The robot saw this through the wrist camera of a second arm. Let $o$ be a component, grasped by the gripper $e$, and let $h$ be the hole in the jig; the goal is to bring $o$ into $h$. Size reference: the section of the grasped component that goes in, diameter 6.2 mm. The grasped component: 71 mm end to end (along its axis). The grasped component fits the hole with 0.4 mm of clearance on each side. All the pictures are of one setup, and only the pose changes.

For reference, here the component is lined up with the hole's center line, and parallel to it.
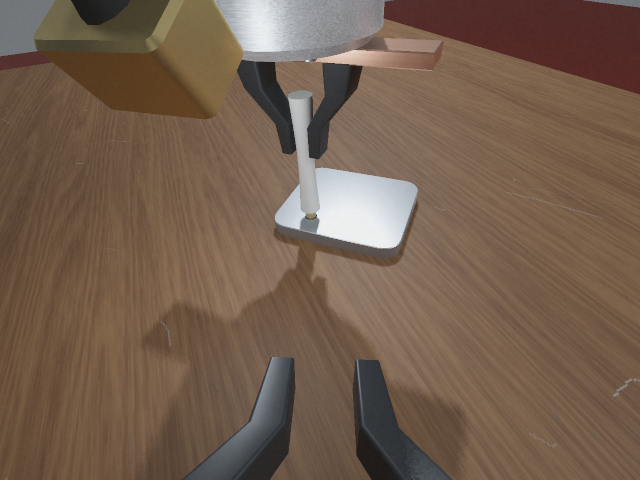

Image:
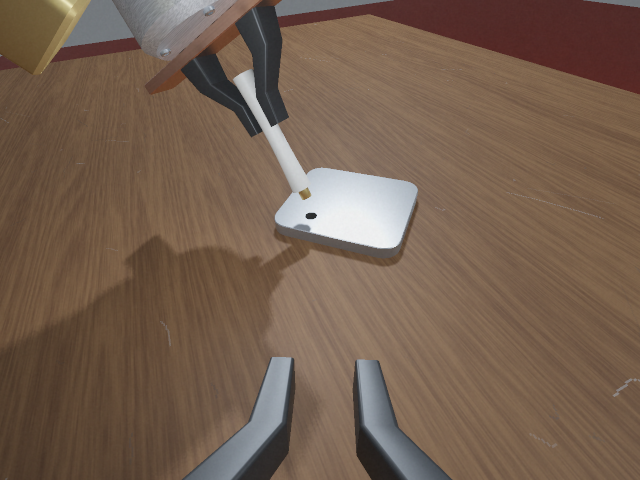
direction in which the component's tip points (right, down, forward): [0.44, 0.83, 0.34]
